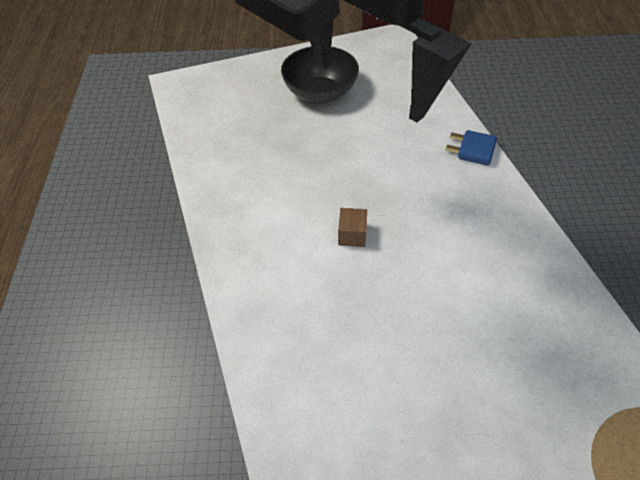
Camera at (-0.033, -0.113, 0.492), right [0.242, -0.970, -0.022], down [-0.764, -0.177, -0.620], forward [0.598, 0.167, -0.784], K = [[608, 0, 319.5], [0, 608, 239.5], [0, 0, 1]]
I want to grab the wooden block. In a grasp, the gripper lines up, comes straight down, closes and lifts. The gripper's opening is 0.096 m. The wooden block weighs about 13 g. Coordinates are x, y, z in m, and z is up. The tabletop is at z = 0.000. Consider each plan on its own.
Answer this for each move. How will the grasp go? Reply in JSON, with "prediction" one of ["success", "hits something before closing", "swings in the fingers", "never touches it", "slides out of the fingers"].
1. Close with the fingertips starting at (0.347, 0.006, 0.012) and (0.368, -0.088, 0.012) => {"prediction": "success"}
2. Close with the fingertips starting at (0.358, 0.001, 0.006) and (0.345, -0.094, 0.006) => {"prediction": "success"}
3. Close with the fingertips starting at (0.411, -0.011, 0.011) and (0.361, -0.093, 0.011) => {"prediction": "never touches it"}
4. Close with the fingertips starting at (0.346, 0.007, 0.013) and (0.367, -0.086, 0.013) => {"prediction": "success"}
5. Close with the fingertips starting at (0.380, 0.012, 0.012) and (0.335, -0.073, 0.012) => {"prediction": "success"}
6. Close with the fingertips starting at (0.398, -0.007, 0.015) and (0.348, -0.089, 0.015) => {"prediction": "slides out of the fingers"}
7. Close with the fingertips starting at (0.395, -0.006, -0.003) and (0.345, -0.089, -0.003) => {"prediction": "hits something before closing"}
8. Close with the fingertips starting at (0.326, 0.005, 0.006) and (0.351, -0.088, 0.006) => {"prediction": "slides out of the fingers"}
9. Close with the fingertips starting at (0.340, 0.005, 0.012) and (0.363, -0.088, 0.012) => {"prediction": "success"}
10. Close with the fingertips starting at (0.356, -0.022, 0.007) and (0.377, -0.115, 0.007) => {"prediction": "success"}
